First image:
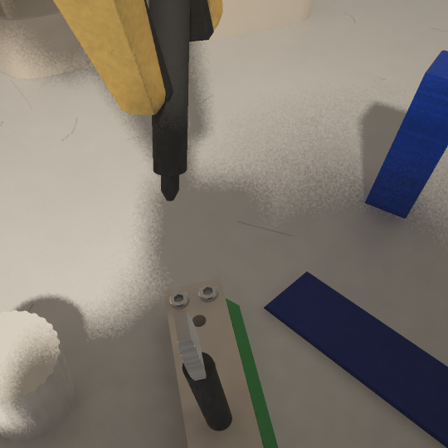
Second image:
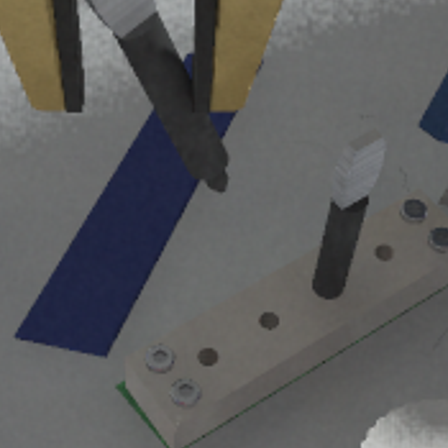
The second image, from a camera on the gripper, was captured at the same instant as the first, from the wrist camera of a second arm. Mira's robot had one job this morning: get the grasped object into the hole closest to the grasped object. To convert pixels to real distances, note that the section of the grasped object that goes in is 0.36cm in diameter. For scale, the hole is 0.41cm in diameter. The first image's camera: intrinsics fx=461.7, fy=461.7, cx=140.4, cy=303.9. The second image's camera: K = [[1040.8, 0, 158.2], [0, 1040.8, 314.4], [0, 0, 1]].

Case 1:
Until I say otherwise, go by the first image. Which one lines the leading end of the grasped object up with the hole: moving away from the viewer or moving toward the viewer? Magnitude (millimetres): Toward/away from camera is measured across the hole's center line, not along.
Away, 2.2 mm
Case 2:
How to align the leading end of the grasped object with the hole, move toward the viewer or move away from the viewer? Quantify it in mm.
Away, 2.2 mm
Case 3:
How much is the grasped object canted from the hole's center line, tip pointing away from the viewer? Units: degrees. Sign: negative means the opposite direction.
-15
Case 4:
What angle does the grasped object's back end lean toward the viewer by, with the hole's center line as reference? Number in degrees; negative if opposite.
-15
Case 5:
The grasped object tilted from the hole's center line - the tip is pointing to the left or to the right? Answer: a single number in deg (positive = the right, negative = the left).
-16
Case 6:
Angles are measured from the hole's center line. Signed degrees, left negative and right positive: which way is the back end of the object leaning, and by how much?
+16°
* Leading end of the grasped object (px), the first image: (170, 199)
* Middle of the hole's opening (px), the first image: (199, 320)
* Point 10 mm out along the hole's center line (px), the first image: (192, 301)
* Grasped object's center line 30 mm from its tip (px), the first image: (169, 27)
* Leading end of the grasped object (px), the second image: (221, 188)
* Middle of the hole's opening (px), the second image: (208, 356)
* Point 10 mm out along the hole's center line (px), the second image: (210, 331)
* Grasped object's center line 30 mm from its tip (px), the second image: (149, 50)
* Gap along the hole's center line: 48.8 mm
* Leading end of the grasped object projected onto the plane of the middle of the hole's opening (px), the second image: (209, 342)
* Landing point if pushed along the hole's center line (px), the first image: (208, 324)
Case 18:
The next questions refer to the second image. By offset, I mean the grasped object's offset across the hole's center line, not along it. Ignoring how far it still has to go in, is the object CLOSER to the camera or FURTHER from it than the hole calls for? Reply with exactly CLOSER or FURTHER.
FURTHER
